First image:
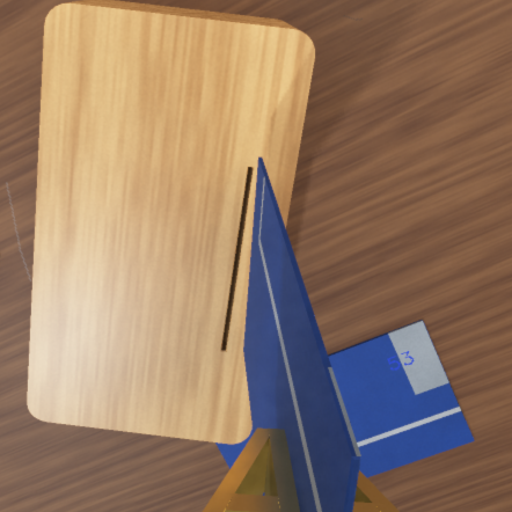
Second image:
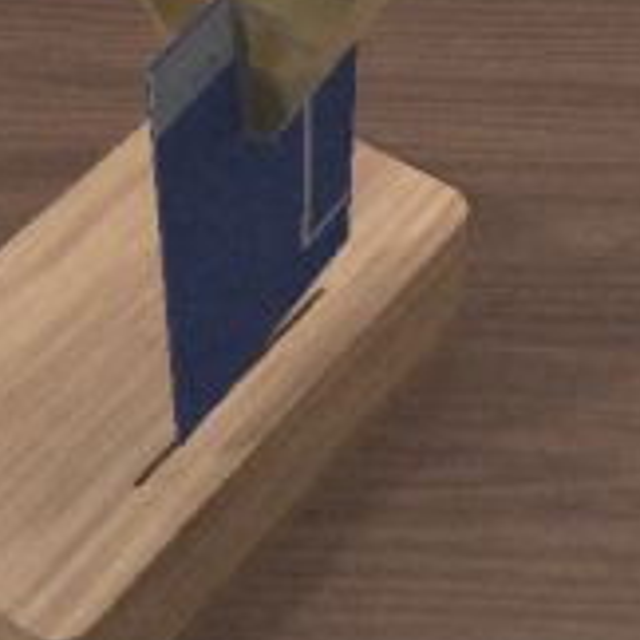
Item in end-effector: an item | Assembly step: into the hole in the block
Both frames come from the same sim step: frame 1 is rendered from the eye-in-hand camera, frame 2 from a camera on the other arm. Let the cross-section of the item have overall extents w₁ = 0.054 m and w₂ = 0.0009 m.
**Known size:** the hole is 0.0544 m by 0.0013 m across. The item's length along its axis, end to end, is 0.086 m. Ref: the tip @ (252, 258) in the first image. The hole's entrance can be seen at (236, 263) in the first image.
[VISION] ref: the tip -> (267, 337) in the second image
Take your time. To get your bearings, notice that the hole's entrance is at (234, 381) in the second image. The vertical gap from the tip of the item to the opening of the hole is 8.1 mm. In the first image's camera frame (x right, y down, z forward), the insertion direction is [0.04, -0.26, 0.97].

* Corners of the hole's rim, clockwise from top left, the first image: (247, 170), (252, 171), (226, 348), (221, 347)
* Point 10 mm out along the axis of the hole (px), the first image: (238, 282)
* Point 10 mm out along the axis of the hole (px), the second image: (233, 345)
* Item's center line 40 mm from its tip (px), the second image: (265, 181)
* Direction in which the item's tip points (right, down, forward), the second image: [-0.03, 0.65, 0.76]
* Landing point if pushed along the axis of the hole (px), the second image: (267, 366)
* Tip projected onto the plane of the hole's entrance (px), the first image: (249, 243)

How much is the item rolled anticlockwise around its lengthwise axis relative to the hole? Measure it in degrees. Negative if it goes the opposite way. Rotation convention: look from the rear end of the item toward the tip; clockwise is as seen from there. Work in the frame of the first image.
4

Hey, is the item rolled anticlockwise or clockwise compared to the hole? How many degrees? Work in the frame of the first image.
Anticlockwise, 4 degrees

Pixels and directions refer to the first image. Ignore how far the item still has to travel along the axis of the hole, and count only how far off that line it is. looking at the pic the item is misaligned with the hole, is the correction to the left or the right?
to the left

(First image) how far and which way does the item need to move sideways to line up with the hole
4.1 mm left

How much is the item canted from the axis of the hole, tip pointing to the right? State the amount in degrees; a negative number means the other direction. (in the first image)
-1

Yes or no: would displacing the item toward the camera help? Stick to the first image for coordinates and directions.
No

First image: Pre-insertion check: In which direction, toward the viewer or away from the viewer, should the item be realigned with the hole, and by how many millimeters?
Away from the viewer, 5.2 mm

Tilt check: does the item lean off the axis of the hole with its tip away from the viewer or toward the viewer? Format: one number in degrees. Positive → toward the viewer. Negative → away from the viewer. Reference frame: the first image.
2

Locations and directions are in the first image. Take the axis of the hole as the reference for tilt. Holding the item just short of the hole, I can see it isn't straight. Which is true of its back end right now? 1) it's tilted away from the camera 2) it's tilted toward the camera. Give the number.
1

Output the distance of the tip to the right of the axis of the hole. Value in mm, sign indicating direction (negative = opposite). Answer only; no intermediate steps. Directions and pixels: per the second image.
5.9

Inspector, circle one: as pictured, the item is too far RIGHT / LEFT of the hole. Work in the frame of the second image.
Right
